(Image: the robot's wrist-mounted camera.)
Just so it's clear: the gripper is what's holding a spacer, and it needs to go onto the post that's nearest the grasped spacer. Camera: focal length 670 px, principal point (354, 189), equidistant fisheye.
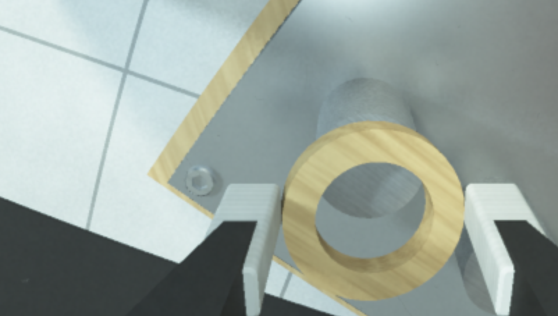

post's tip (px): (368, 167)
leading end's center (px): (369, 206)
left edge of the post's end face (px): (312, 172)
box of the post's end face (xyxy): [312, 113, 424, 218]
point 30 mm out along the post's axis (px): (375, 256)
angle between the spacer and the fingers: 8°
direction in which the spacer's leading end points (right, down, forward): [-0.13, -0.34, 0.93]
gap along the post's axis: 2.1 mm
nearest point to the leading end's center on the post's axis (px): (369, 172)
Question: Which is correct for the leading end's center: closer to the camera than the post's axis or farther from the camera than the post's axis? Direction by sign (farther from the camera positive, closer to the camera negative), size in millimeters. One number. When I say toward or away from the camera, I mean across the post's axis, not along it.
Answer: 6.1
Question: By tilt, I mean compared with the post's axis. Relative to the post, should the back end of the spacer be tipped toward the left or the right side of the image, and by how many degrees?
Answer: Toward the left side, 7 degrees
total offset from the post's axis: 6.1 mm
